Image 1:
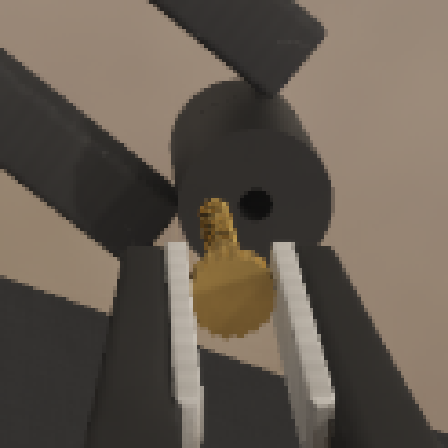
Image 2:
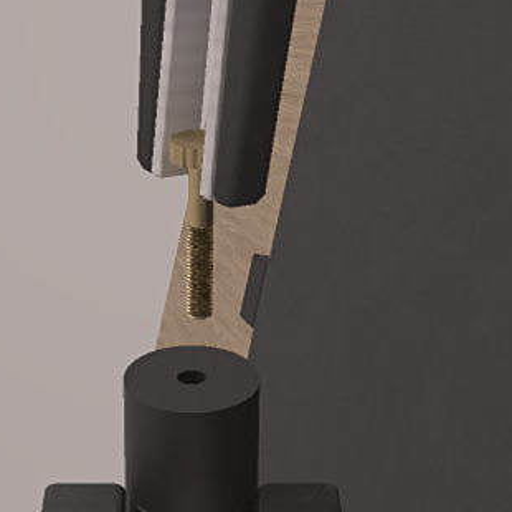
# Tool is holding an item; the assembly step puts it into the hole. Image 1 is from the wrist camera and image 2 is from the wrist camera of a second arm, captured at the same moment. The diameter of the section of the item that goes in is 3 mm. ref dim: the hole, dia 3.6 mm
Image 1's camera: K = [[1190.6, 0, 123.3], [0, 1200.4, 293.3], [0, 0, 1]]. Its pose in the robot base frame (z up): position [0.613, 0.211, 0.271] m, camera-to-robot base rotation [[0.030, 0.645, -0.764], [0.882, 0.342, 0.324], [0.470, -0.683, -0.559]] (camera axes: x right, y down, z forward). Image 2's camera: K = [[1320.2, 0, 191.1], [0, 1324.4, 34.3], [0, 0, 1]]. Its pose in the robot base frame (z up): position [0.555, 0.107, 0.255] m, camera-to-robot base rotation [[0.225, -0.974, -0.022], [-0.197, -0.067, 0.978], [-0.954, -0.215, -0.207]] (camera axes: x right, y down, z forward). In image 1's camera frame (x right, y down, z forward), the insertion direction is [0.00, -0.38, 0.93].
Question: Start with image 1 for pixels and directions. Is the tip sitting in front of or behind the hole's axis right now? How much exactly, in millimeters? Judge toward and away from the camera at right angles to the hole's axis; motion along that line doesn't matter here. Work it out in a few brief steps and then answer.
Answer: Image 1: tip at (214, 212), hole at (255, 205)
Image 2: tip at (199, 314), hole at (191, 377)
Let g be the gap along the axis, d the offset away from image 1's camera, and s the offset to the right in image 1
s ≈ -4.2 mm
In image 1 it looks -0.6 mm out along the axis: 0.32 g + 0.94 d + 0.05 s = -0.6
In image 2 it looks 7.0 mm out along the axis: 0.88 g + 0.39 d + 0.28 s = 7.0
Solving: g = 11.2 mm, d = -4.2 mm
Answer: 4.2 mm in front

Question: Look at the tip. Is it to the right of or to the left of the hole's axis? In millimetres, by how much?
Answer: 4.2 mm left

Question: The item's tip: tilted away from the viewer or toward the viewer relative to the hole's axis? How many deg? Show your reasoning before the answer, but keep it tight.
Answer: Tip at (214, 212)
20 mm back along its center line: (231, 293)
If it were straight, that would be at (231, 291)
The difference has a component of 1.8 px away from the viewer
At about 11.54 px/mm, that's 1.8 / 11.54 = 0.2 mm
Its tail end leans asin(0.2 / 20) = 1° that way, so its tip points toward the viewer
Answer: 1° toward

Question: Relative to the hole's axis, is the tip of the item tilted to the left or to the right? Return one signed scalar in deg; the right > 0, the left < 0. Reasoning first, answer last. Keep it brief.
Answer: Tip at (214, 212)
20 mm back along its center line: (231, 293)
If it were straight, that would be at (231, 291)
The difference has a component of 0.7 px to the left
At about 12.45 px/mm, that's 0.7 / 12.45 = 0.1 mm
Its tail end leans asin(0.1 / 20) = 0° that way
Answer: 0
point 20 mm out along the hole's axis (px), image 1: (277, 274)
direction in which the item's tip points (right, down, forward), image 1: [0.00, -0.38, 0.92]
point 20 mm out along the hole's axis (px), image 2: (191, 221)
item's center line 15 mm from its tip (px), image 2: (200, 190)
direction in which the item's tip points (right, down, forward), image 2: [-0.01, 0.97, 0.24]
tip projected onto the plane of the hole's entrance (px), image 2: (199, 402)
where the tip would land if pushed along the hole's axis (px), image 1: (207, 179)
